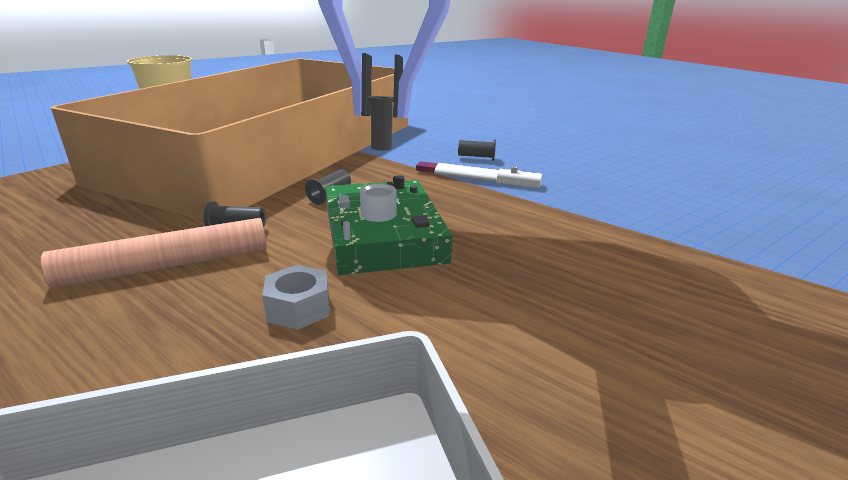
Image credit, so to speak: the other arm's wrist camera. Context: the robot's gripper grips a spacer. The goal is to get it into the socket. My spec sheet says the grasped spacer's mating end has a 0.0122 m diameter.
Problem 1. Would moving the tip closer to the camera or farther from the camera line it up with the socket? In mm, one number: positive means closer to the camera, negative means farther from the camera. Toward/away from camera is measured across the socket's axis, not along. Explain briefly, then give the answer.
Tip at (381, 148), socket at (378, 190)
Gap along the axis ≈ 8.9 mm
Pushed straight in, it lands at (381, 163)
Its miss has a component of 26.9 px farther from the camera
Scale that way ≈ 0.64 px/mm
Offset = 26.9 / 0.64 = 42.0 mm
=> +42.0
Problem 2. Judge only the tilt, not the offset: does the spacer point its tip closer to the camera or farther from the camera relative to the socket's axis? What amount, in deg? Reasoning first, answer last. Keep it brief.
If it were straight, the spacer would be seen about 73° from end-on
It's seen about 80° from end-on
Its top leans 80 - 73 = 7° farther from the camera, so its tip points closer to the camera
=> 7° closer
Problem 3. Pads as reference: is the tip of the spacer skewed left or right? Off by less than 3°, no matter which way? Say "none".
none
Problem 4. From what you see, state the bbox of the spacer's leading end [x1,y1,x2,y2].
[370, 146, 391, 150]
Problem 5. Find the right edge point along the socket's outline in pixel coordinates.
(391, 189)
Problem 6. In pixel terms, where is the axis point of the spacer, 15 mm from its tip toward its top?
(381, 122)
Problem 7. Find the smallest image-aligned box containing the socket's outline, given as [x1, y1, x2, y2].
[364, 185, 391, 195]
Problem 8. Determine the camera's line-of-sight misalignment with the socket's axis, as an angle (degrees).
68
